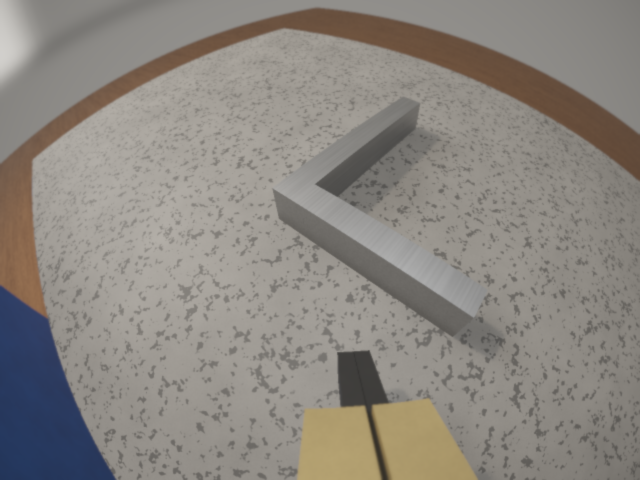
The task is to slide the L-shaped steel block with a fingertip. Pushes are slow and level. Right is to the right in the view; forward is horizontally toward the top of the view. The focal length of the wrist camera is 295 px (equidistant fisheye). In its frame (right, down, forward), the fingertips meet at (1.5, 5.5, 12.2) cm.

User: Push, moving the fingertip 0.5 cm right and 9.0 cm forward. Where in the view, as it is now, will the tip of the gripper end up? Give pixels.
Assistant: (353, 209)

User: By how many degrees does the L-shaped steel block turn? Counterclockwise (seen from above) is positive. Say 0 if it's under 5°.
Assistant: 0

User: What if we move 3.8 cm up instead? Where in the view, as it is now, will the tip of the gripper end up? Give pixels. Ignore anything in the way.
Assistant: (361, 339)

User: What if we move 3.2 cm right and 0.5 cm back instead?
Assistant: (424, 368)

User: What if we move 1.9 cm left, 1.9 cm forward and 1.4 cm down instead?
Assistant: (311, 334)
